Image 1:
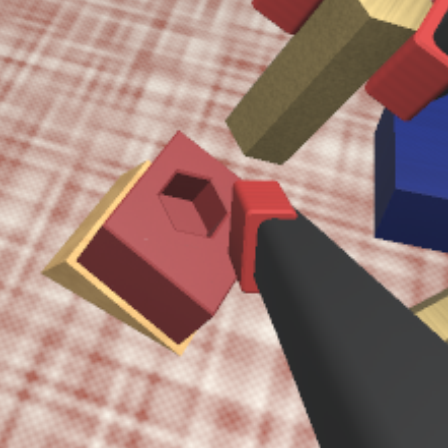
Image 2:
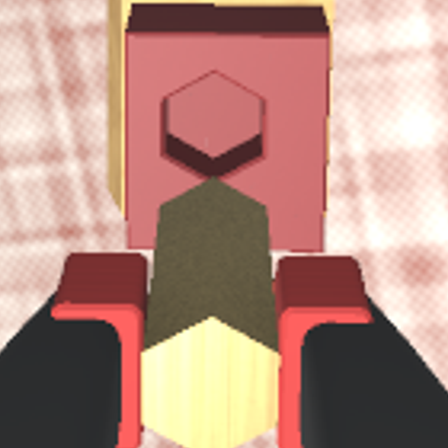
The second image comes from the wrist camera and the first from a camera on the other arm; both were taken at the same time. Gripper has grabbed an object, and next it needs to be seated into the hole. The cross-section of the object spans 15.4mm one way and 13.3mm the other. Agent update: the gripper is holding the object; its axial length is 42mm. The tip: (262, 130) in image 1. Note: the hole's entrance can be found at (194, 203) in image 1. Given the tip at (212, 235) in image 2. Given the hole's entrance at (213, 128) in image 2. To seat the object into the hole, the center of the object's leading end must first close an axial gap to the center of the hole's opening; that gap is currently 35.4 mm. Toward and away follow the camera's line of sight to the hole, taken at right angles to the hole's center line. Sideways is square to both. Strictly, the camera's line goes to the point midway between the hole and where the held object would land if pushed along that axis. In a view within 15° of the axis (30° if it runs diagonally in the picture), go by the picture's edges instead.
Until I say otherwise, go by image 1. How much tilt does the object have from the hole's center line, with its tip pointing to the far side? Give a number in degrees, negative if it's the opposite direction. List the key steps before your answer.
Tip at (262, 130)
30 mm back along its center line: (347, 36)
If it were straight, that would be at (347, 36)
The difference has a component of 0.0 px to the near side
At about 4.03 px/mm, that's 0.0 / 4.03 = 0.0 mm
Its rear end leans asin(0.0 / 30) = 0° that way
Answer: 0
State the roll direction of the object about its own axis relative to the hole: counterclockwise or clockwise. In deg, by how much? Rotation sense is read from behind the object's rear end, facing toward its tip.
0 degrees
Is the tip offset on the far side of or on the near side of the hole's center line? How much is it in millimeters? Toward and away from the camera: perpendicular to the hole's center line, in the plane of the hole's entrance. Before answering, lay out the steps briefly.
Image 1: tip at (262, 130), hole at (194, 203)
Image 2: tip at (212, 235), hole at (213, 128)
Let g be the gap along the axis, d the offset away from image 1's camera, and s the offset to the right in image 1
s ≈ 0.3 mm
In image 1 it looks 18.7 mm out along the axis: 0.59 g + 0.8 d = 18.7
In image 2 it looks 13.2 mm out along the axis: 0.29 g - 0.95 d + 0.08 s = 13.2
Solving: g = 35.7 mm, d = -3.0 mm
Answer: 3.0 mm to the near side
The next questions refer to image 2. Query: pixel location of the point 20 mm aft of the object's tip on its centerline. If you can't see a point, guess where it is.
(211, 300)
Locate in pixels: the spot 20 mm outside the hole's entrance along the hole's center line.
(213, 172)
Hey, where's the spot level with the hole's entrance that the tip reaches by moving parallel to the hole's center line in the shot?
(214, 147)
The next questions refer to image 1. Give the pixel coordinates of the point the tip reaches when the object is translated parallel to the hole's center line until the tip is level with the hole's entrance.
(188, 212)
